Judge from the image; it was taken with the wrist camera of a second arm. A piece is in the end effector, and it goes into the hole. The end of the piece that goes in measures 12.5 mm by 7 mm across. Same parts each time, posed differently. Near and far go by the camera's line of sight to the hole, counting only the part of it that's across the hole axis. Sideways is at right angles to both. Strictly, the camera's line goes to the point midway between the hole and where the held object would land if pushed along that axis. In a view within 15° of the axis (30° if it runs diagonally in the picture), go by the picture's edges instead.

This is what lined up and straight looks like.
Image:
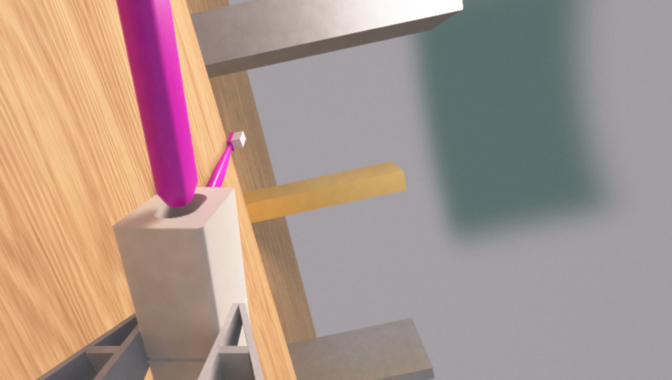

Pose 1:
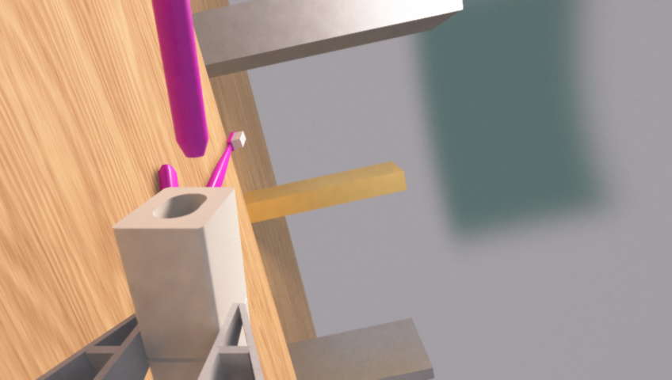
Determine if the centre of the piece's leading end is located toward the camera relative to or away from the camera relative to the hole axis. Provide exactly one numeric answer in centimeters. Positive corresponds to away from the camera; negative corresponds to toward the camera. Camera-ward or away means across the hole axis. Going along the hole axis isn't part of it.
0.1
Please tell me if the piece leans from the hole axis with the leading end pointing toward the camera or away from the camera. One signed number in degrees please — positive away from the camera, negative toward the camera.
0
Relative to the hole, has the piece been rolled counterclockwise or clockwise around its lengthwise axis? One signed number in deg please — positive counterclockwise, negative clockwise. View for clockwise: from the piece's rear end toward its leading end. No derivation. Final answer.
23

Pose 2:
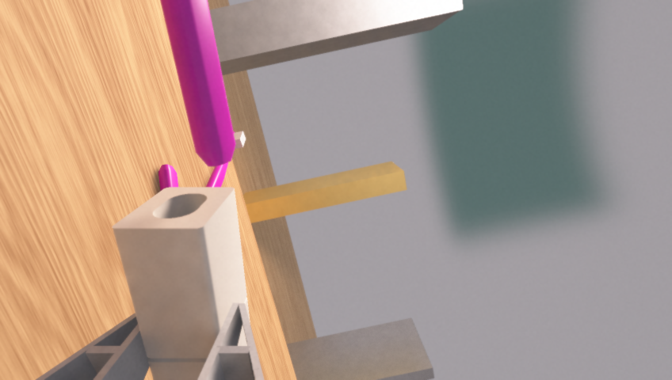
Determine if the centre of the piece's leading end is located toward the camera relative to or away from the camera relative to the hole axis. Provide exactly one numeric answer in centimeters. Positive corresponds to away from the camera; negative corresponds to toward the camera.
0.5
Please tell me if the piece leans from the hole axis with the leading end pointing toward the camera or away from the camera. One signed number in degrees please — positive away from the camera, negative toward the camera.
-7
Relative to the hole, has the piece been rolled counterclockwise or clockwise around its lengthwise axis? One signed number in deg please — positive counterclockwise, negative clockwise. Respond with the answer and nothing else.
-12

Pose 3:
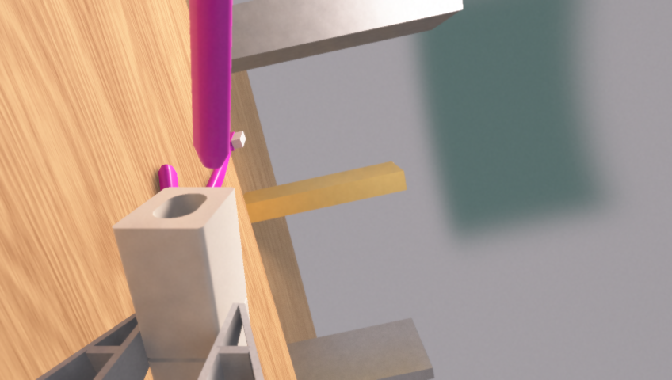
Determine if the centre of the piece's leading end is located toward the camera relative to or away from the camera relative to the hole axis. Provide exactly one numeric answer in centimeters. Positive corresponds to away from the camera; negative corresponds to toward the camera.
0.2
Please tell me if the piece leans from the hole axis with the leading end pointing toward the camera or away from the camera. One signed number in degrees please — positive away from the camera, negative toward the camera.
6
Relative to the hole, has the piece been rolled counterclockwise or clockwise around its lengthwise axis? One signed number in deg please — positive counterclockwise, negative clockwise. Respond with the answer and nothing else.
34

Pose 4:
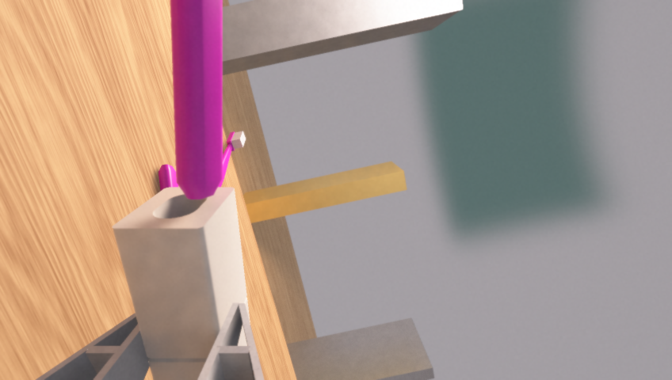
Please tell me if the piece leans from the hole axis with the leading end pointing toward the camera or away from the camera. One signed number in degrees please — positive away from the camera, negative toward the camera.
-5
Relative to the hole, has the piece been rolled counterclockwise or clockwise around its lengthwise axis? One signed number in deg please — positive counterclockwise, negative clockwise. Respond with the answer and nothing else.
-15
